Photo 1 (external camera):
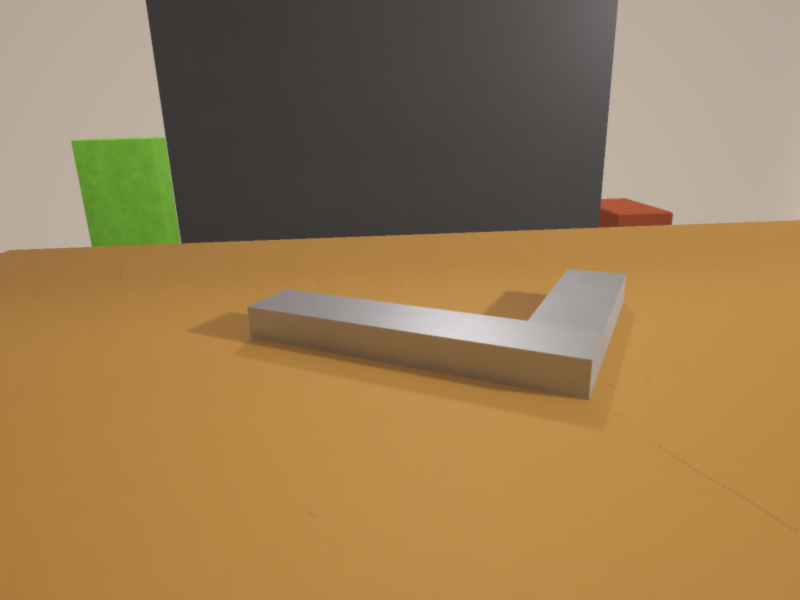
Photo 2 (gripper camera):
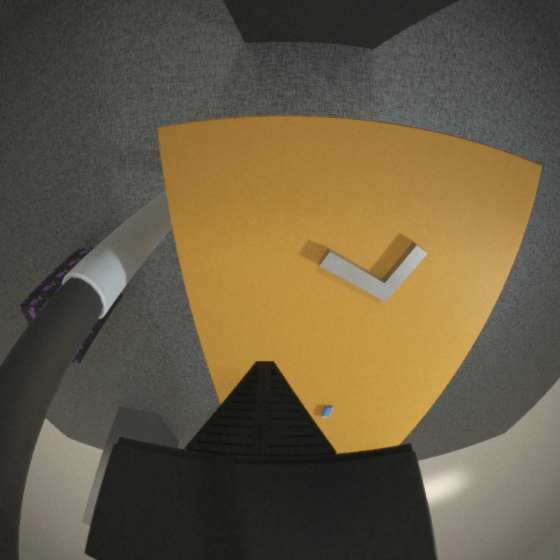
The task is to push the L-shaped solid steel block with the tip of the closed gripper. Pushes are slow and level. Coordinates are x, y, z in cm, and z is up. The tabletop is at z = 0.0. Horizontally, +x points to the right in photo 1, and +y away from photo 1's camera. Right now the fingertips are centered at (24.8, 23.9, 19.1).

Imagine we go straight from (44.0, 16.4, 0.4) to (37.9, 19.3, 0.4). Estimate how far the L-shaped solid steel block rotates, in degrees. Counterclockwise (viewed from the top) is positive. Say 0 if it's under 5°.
0
